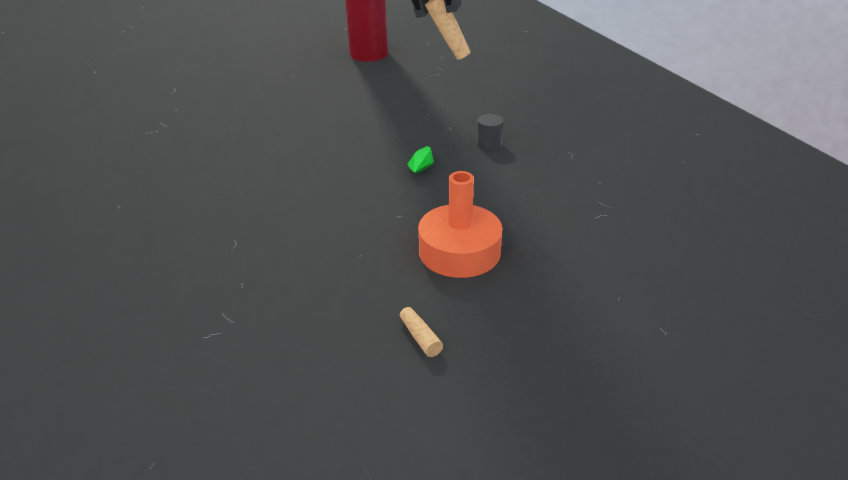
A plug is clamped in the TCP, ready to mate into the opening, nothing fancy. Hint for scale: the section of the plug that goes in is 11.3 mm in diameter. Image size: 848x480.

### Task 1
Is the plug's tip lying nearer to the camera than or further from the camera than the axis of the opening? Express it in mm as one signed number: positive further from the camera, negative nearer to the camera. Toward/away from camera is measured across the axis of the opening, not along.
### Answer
1.1
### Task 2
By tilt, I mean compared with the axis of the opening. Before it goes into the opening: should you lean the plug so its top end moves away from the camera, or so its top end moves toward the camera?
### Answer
toward
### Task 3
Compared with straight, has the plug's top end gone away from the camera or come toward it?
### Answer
Away
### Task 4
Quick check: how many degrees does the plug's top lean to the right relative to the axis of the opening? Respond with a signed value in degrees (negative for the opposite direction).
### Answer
-29
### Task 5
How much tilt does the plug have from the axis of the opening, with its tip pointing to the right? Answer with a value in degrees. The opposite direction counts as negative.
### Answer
29
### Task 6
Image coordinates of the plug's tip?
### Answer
(463, 55)
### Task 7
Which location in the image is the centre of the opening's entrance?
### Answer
(461, 177)
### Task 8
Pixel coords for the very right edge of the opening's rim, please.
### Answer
(470, 177)
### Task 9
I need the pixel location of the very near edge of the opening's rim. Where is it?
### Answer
(461, 182)
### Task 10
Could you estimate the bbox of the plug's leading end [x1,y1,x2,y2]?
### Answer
[457, 51, 470, 59]
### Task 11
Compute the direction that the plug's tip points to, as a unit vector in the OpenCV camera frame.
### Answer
[0.50, 0.77, 0.40]
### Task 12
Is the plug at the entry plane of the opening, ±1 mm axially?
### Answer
no
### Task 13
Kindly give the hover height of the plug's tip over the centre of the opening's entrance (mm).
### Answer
84.8 mm
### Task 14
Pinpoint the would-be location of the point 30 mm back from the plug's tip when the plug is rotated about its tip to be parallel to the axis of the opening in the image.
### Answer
(465, 5)
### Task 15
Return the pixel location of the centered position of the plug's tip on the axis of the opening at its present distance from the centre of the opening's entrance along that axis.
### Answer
(464, 56)
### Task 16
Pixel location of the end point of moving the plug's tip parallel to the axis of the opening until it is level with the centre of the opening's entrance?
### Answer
(461, 176)
